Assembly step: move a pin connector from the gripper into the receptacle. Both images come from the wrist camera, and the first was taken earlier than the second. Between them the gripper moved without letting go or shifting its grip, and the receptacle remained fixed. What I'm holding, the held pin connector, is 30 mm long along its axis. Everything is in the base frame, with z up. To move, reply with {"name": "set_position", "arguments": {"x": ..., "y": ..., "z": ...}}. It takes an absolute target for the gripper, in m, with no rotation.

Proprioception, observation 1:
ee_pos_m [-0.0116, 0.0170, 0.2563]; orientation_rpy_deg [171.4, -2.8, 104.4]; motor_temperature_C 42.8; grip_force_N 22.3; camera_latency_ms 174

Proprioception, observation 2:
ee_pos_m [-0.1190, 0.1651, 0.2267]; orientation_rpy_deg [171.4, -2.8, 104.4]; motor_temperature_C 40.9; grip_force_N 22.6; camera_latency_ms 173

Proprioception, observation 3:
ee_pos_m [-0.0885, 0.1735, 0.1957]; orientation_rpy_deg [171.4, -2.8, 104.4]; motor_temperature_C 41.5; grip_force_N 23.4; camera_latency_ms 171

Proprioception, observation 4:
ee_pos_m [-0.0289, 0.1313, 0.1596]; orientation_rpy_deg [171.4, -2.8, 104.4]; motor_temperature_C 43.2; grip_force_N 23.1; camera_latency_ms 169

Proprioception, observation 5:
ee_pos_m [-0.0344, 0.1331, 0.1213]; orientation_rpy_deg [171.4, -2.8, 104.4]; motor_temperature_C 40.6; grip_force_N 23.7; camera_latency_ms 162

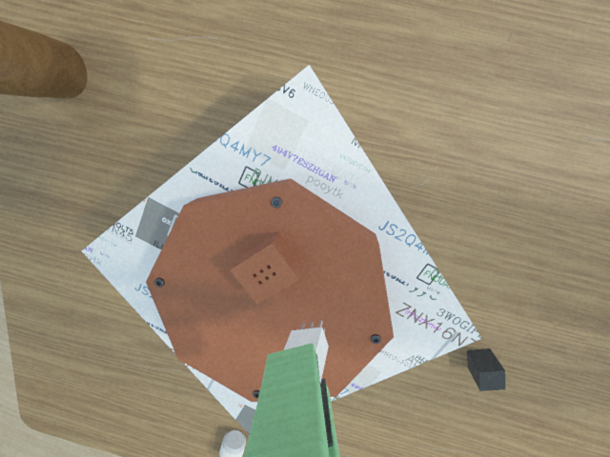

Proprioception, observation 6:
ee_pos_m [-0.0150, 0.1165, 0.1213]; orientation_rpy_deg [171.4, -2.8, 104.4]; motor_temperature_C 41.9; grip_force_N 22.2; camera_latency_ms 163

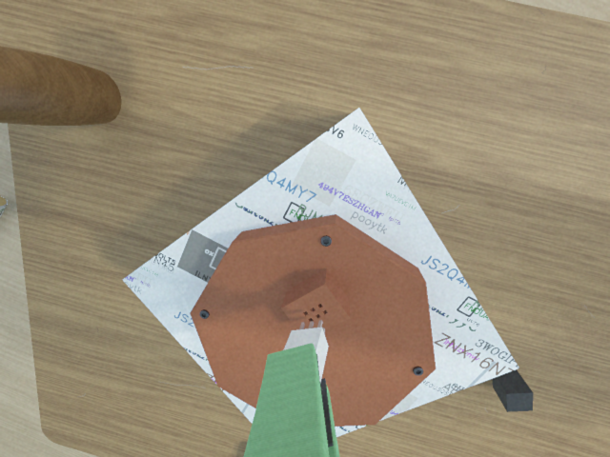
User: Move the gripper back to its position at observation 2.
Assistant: {"name": "set_position", "arguments": {"x": -0.1190, "y": 0.1651, "z": 0.2267}}
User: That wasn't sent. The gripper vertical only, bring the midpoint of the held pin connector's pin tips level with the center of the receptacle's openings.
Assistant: {"name": "set_position", "arguments": {"x": -0.0150, "y": 0.1165, "z": 0.1139}}
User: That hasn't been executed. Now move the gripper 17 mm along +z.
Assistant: {"name": "set_position", "arguments": {"x": -0.0150, "y": 0.1165, "z": 0.1383}}
